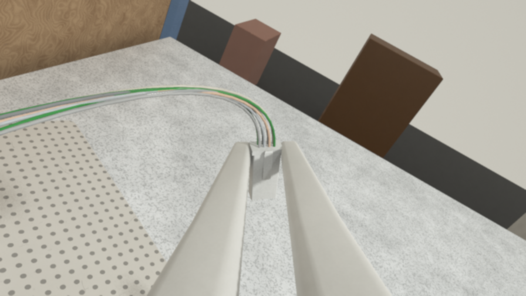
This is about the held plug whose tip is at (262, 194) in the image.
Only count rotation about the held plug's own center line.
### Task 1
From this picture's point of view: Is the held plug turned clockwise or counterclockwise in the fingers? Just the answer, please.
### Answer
Counterclockwise

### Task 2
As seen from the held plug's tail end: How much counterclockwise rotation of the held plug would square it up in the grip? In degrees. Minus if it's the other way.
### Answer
-13

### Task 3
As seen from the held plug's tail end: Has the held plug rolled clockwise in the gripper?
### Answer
No
